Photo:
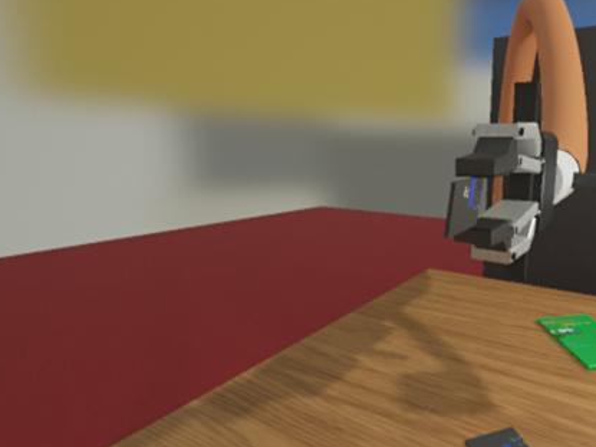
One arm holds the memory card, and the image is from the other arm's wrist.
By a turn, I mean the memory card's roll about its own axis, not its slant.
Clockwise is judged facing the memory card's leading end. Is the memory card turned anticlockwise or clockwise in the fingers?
Clockwise
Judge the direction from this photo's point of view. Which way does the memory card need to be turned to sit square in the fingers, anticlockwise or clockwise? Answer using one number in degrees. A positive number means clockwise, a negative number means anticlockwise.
-8
